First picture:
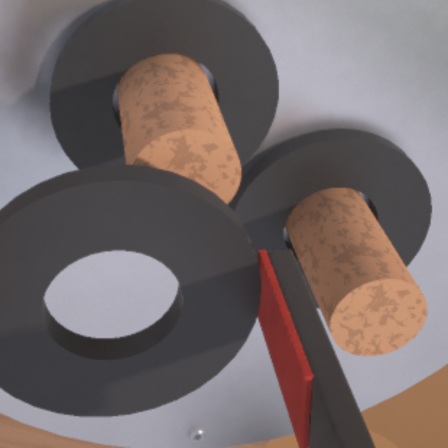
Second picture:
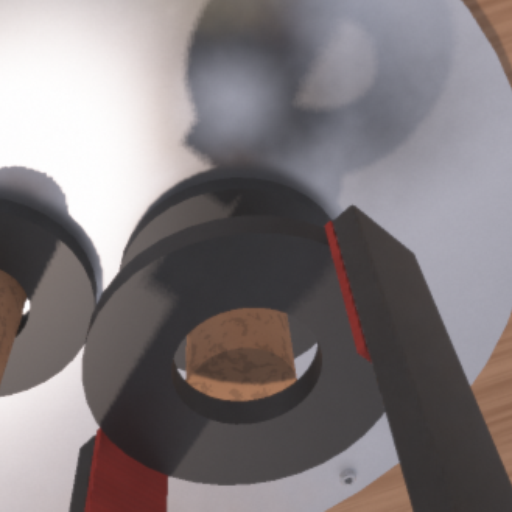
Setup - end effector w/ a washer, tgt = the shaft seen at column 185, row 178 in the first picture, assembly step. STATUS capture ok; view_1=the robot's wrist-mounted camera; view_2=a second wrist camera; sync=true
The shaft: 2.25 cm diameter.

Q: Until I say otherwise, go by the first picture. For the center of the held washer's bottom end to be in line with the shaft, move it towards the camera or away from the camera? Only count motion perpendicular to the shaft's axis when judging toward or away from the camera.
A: towards
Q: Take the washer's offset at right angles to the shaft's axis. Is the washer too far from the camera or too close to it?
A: Too far from the camera, by 13.7 mm.
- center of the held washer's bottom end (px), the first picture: x=111, y=286
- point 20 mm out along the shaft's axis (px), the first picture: x=206, y=260
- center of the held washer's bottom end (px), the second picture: x=246, y=345
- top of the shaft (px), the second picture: x=241, y=391
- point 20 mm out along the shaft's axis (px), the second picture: x=248, y=500
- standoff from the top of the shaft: 9.2 mm
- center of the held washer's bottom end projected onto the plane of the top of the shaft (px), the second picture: x=242, y=303
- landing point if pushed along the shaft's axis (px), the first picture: x=108, y=247
